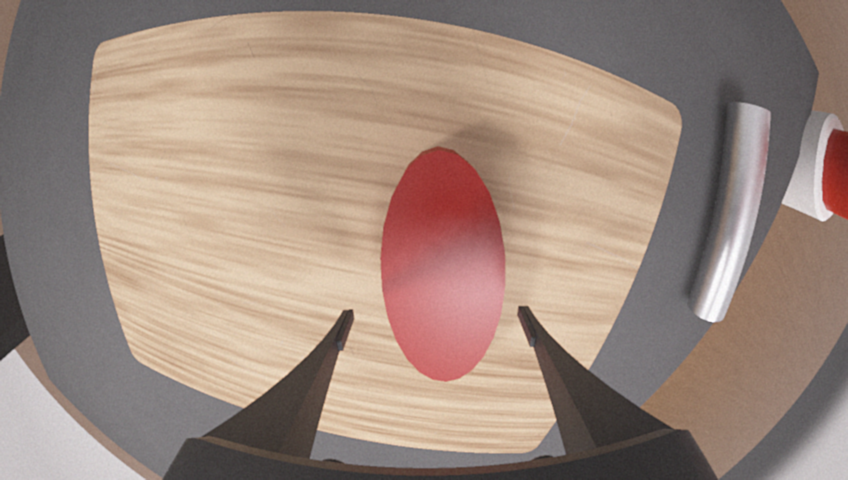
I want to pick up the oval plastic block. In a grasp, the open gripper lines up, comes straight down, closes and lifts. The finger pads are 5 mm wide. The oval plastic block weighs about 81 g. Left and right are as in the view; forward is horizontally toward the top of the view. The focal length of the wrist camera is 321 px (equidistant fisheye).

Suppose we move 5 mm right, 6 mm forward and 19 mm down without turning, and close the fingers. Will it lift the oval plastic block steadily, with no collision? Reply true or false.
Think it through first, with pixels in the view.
Open fingertips: (372, 277) and (518, 273)
Their height above the table: 12 mm
Way in: clear.
The fingers overlap it by 8 mm from their tips.
Width at the pads: 50 mm
Once gripped, the pads press on it head-on.
Weight: about 81 g
Center of mass: (443, 276), 2 mm horizontally from the middle of where it's gripped
The pads can hold that.
Answer: true

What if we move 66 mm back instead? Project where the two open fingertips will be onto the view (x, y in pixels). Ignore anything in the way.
(370, 417) and (495, 415)

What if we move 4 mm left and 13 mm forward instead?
(341, 285) and (512, 281)
